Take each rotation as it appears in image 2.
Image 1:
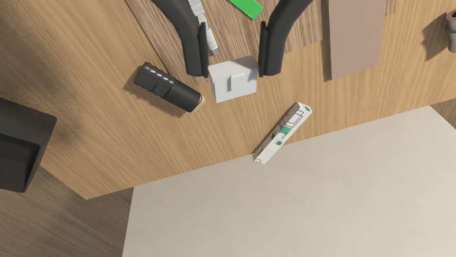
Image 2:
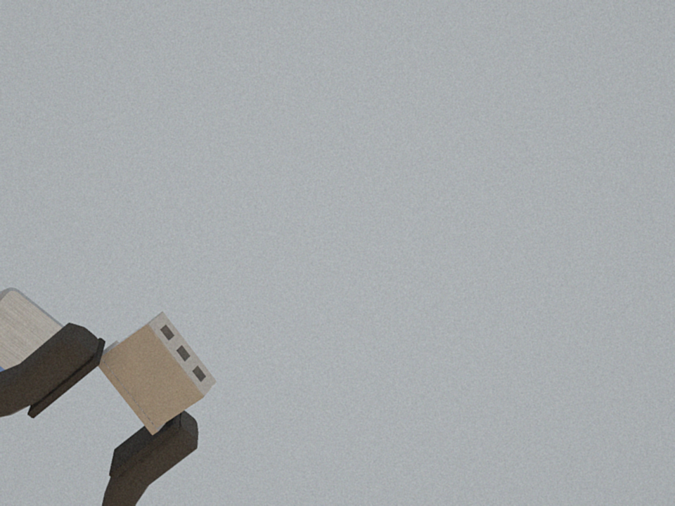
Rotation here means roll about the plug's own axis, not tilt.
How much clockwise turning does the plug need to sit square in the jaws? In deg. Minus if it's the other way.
-19

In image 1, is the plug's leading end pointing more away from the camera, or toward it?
Away
